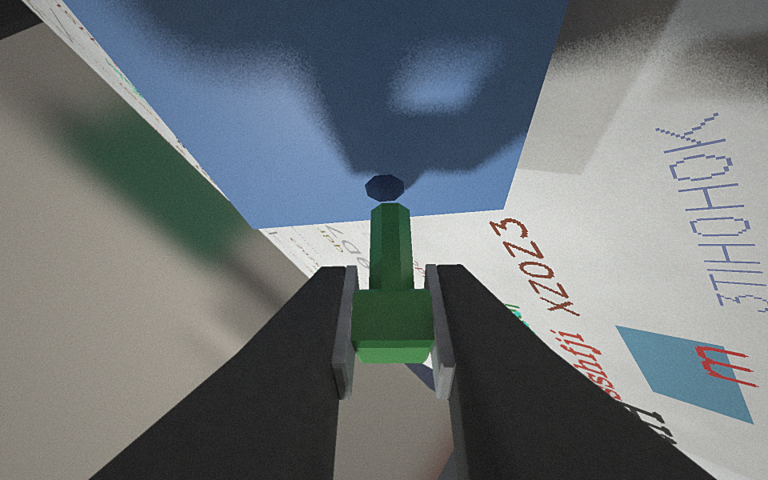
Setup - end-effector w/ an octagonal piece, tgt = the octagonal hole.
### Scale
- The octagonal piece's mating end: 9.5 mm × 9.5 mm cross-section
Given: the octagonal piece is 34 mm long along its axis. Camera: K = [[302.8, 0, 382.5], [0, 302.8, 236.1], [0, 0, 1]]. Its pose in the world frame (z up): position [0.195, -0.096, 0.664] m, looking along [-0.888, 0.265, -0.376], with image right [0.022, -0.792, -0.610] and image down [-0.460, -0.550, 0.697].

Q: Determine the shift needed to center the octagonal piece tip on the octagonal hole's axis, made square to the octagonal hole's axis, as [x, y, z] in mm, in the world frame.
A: [-0.1, 1.0, 0.8]
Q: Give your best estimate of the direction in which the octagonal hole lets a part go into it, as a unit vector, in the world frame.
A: [-0.12, 0.60, -0.79]
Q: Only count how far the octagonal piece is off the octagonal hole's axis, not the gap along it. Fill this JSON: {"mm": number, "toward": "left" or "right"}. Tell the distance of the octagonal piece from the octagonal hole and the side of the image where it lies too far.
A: {"mm": 1.3, "toward": "right"}
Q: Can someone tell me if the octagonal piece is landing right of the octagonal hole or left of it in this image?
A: It's landing right of it.
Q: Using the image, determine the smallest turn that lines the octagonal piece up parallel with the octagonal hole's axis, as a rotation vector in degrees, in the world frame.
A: [0, 0, 0]
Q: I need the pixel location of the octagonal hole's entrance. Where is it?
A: (384, 188)
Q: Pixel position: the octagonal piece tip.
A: (390, 214)
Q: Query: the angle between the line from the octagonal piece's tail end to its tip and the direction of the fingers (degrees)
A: 20.4 degrees
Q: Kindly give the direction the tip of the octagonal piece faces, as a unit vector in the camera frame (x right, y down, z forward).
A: [0.00, -0.83, 0.56]
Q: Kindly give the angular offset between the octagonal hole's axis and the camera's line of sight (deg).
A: 47.0 degrees
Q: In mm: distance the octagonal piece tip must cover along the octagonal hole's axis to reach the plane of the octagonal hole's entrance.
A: 8.7 mm
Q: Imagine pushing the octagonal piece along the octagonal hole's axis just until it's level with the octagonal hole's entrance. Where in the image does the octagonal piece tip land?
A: (389, 188)
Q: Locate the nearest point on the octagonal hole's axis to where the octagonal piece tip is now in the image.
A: (385, 214)
